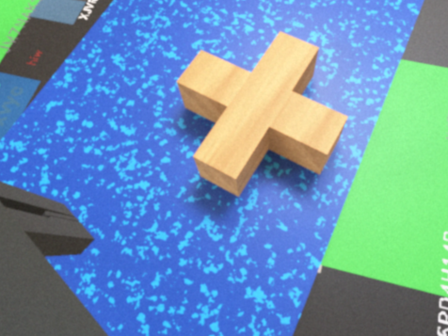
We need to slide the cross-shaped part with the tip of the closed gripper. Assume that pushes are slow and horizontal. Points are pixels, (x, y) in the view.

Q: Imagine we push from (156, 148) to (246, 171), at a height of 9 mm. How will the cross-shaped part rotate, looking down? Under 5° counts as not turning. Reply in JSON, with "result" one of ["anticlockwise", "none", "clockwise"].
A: {"result": "anticlockwise"}
